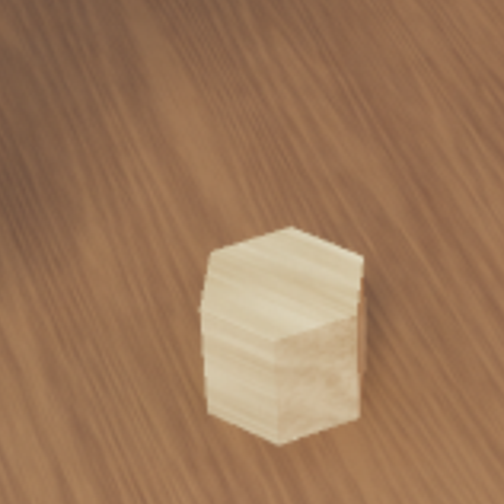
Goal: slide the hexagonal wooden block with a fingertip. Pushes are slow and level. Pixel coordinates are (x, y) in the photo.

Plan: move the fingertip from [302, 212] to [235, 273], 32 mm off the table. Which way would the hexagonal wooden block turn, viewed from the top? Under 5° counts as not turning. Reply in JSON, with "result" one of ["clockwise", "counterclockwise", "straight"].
{"result": "counterclockwise"}
